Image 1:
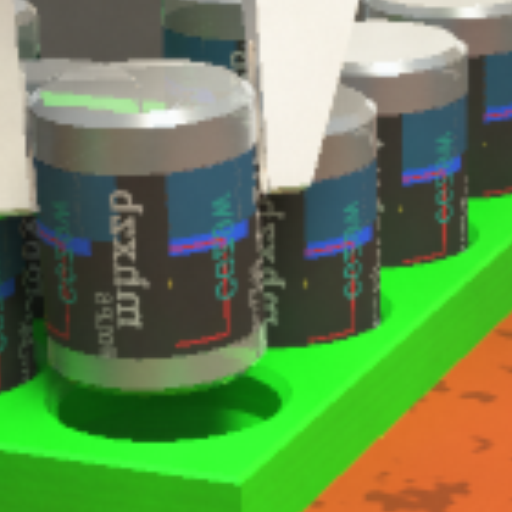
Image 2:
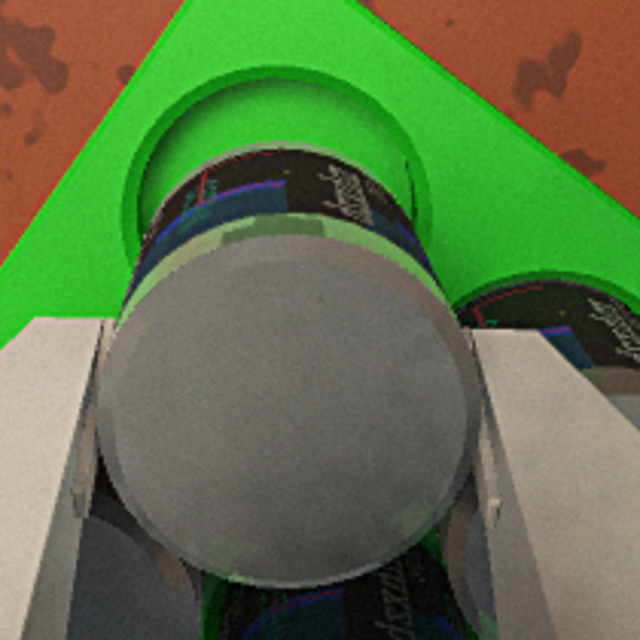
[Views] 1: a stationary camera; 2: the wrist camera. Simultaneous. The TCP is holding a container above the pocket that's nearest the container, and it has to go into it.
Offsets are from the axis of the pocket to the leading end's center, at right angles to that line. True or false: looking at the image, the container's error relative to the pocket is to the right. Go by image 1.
False
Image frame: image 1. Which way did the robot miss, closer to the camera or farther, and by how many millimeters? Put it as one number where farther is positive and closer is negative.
+6.3 mm
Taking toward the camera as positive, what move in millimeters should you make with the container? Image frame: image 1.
6.3 mm
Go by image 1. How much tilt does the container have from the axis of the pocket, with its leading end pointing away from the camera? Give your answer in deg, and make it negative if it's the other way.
0
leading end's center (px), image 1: (158, 360)
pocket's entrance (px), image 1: (168, 395)
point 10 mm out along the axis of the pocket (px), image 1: (165, 342)
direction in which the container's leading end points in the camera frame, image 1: [0.04, 0.91, 0.40]
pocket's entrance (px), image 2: (276, 223)
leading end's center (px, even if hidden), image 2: (280, 276)
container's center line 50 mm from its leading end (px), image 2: (290, 427)
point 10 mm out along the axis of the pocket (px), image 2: (277, 242)
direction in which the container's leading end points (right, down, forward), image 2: [-0.03, -0.32, 0.95]
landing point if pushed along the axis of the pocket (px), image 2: (280, 266)
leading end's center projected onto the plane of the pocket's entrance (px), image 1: (159, 383)
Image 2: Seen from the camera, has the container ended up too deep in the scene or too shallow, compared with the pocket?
Too deep
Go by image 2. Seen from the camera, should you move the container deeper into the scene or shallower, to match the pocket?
Shallower
